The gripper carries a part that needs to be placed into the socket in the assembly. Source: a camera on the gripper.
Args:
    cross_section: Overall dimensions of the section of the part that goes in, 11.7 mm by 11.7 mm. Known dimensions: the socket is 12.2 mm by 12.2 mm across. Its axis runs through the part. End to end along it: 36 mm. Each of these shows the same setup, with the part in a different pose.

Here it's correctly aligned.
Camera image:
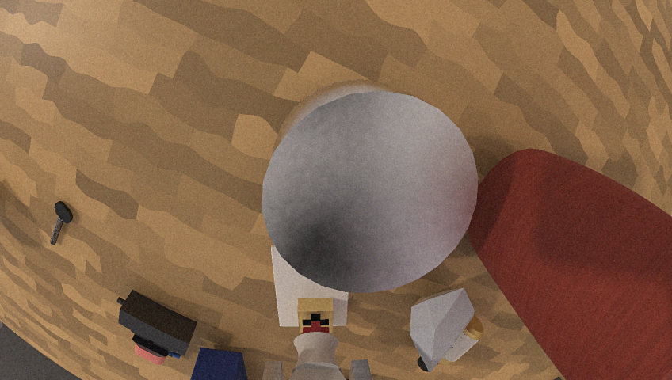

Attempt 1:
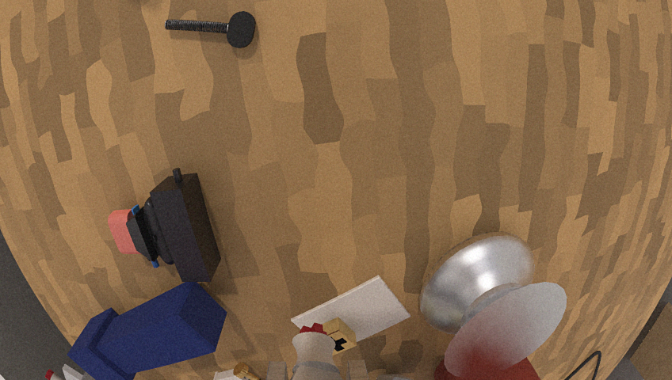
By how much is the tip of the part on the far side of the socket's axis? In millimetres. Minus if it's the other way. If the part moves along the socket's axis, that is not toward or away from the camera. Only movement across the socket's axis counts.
-12.9
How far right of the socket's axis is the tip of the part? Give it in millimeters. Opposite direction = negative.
-9.8
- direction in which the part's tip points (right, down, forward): [-0.11, -0.33, 0.94]

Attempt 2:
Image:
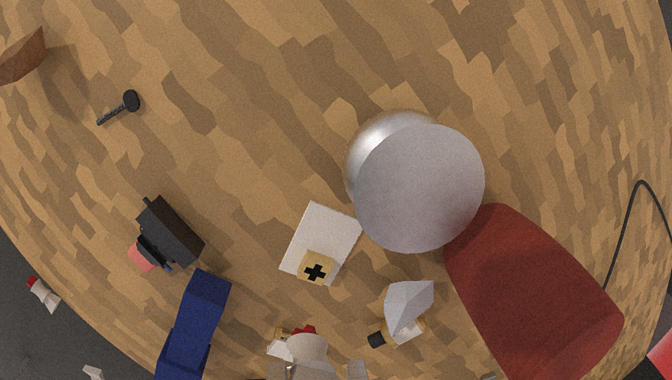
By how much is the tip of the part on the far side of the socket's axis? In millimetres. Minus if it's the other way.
1.3
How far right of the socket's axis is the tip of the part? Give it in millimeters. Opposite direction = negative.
-5.2
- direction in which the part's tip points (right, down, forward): [-0.21, -0.29, 0.93]

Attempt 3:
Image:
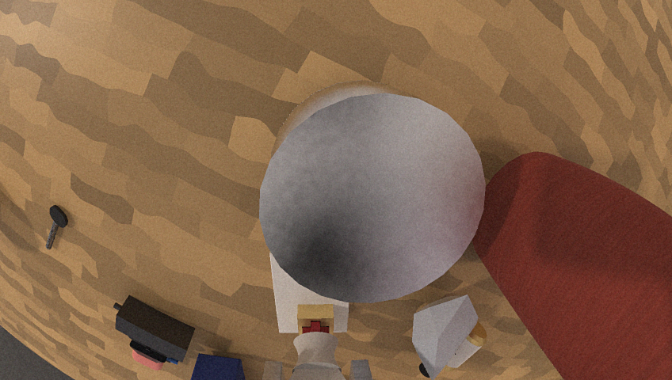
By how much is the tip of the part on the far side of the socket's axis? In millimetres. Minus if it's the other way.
-0.1
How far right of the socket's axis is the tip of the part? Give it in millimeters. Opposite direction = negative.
-0.1
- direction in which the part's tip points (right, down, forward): [-0.06, -0.37, 0.93]

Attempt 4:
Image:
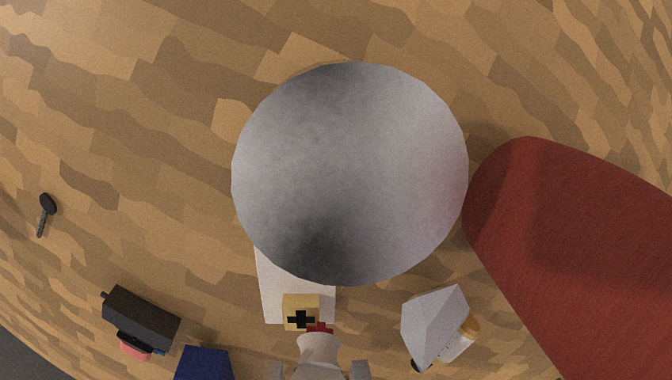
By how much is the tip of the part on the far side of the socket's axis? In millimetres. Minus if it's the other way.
6.3
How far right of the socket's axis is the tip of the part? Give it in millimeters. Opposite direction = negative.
8.1
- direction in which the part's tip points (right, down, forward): [-0.01, -0.37, 0.93]

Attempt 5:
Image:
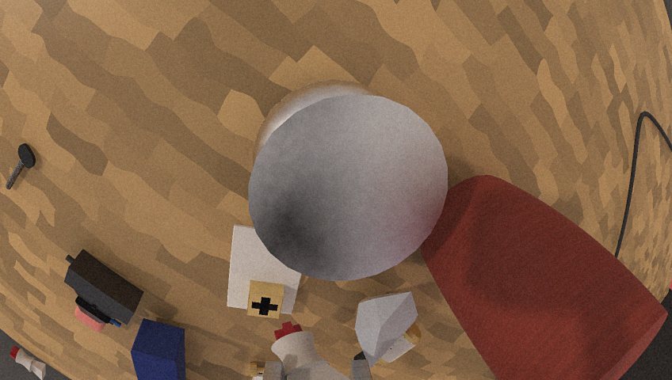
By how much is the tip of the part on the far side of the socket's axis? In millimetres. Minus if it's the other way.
1.6
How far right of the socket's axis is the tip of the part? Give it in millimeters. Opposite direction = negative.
9.8
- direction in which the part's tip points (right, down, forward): [-0.43, -0.42, 0.80]

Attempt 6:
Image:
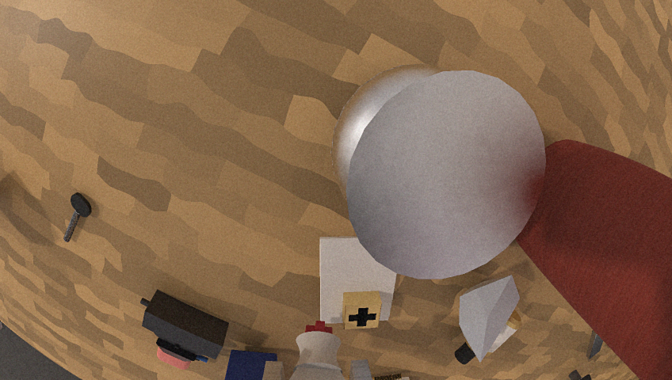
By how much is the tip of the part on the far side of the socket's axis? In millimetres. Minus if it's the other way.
3.8
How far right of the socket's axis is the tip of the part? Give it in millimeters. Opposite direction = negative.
-19.8
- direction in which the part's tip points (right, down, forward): [-0.02, -0.40, 0.92]
